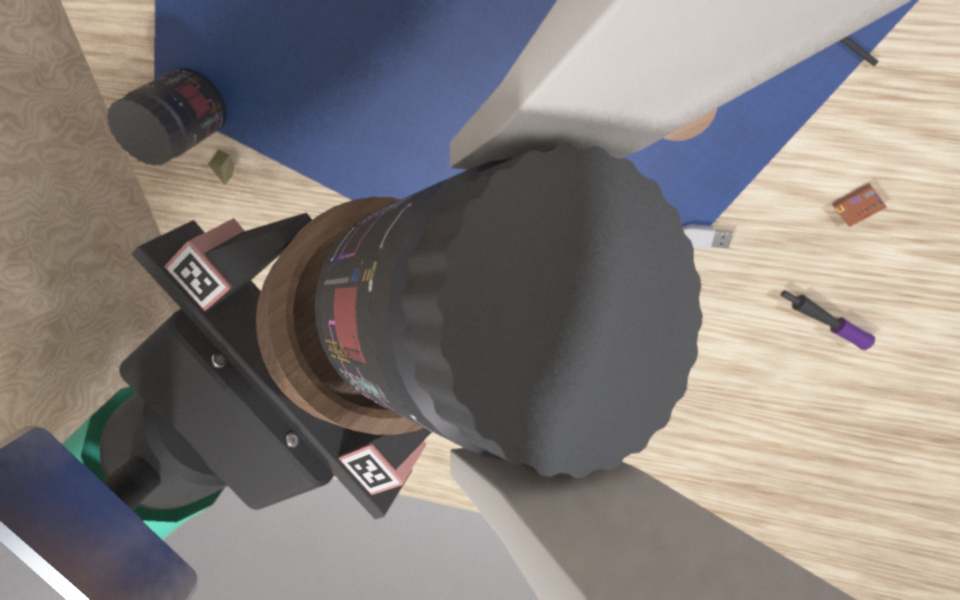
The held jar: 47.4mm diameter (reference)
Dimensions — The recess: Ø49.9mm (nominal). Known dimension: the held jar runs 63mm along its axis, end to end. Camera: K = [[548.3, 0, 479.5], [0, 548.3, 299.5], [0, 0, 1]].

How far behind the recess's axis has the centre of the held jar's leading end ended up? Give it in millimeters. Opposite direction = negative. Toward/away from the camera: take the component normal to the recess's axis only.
0.2
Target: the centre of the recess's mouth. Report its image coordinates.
(394, 312)
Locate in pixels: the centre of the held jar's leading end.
(415, 306)
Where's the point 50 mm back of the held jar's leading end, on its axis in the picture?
(534, 309)
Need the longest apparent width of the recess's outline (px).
192 px
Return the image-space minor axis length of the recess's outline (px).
182 px
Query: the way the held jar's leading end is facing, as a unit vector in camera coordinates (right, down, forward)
[-0.48, 0.00, 0.88]
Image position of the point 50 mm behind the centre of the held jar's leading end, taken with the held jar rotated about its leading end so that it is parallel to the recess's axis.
(532, 270)
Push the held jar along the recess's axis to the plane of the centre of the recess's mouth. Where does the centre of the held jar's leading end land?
(395, 312)
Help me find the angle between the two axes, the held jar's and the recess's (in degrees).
7 degrees
